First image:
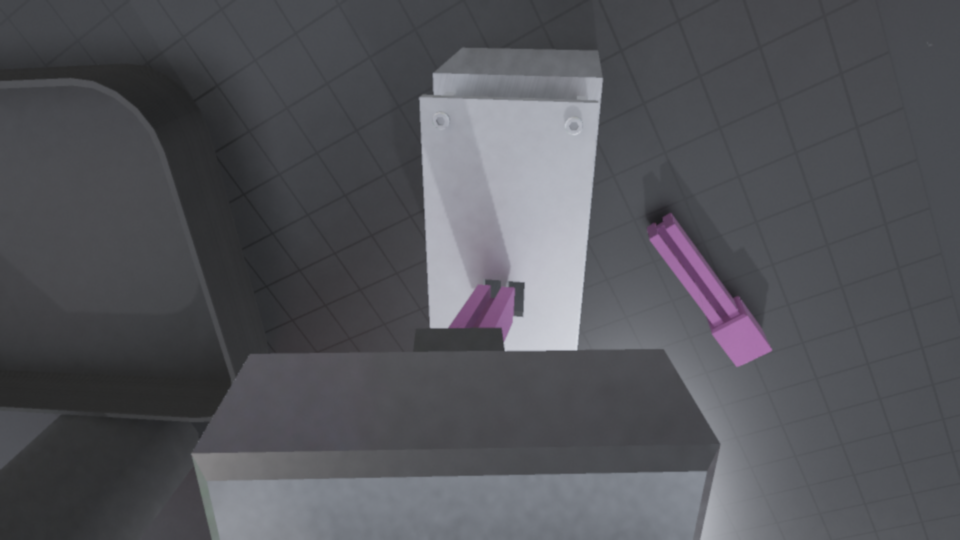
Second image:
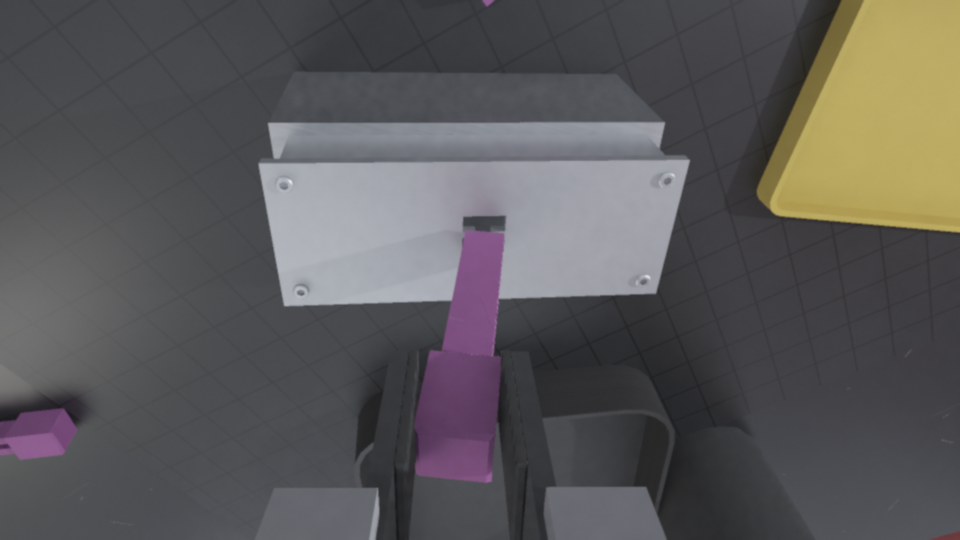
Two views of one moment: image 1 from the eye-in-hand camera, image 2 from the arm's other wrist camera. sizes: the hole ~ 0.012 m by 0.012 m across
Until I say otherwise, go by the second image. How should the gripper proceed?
Swing the held piece's rear end 12 deg right, pivoting on its tip. Shift the held piece 0.1 cm right and 0.2 cm toward the camera. Then guide it straight in.

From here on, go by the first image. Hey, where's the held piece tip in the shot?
(495,303)

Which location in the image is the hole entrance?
(503,298)

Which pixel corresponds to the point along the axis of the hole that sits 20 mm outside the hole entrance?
(495,337)

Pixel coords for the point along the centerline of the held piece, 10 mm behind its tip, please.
(488,315)

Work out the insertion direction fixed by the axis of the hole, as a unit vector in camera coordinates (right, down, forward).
[0.15, -0.47, 0.87]

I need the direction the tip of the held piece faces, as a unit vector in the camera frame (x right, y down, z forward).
[0.21, -0.28, 0.94]

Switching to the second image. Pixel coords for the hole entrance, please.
(483,234)

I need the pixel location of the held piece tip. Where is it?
(484,247)

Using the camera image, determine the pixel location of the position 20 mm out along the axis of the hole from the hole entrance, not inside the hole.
(492,275)

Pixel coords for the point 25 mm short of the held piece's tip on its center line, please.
(475,306)

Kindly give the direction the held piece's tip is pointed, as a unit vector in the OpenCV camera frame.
[0.09, -0.61, 0.78]

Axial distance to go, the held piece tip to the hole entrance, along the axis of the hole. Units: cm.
0.3 cm

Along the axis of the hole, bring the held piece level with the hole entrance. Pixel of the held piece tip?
(483,241)

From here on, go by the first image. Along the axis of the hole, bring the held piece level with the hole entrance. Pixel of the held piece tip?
(497,297)
